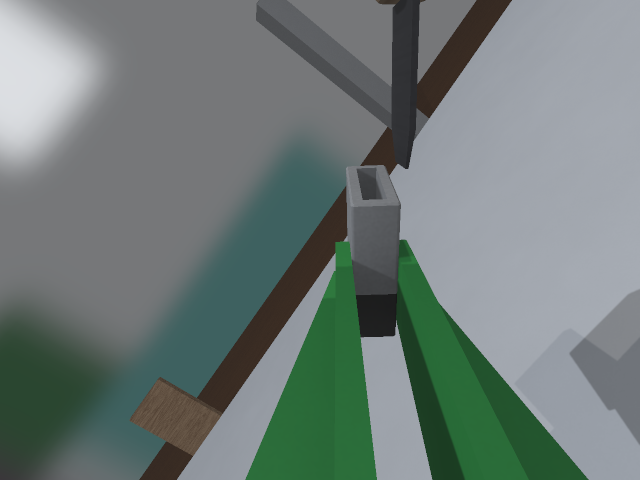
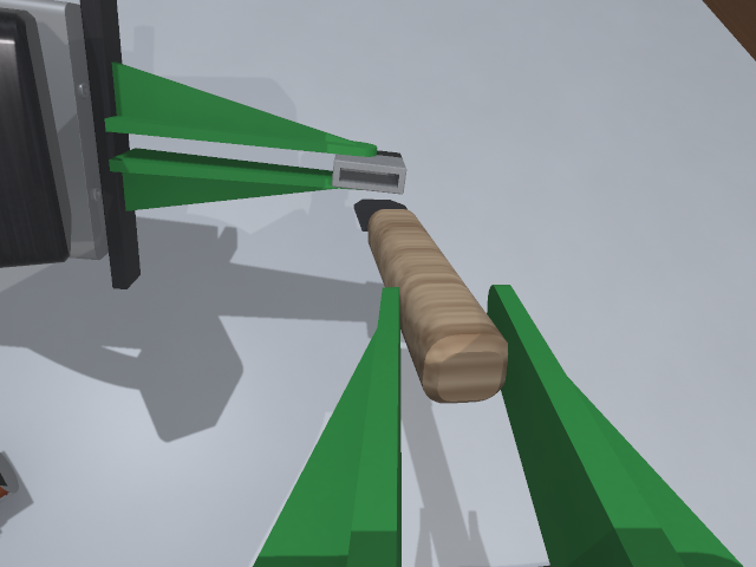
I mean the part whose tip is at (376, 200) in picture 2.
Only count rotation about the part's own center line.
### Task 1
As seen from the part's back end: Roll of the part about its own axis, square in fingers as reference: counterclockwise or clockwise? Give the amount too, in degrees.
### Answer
clockwise, 6 degrees

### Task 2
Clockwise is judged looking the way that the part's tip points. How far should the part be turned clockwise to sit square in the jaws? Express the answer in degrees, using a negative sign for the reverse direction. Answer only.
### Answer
-6

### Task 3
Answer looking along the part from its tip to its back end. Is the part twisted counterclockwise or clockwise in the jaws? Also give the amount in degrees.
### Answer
counterclockwise, 6 degrees
